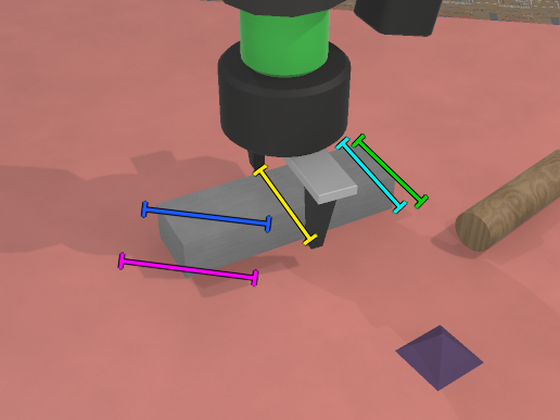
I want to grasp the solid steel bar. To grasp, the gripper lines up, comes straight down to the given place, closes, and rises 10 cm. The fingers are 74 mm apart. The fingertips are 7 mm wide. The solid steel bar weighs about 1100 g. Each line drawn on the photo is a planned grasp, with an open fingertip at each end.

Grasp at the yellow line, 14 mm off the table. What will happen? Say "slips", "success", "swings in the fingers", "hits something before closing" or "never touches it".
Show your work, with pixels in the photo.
Open fingertips: [260, 170] and [310, 239]
Way in: clear.
The fingers overlap it by 11 mm from their tips.
Width at the pads: 41 mm
Once gripped, the pads press on it head-on.
Weight: about 1100 g
Center of mass: [279, 206], 3 mm horizontally from the middle of where it's gripped
The pads can hold that.
Answer: success
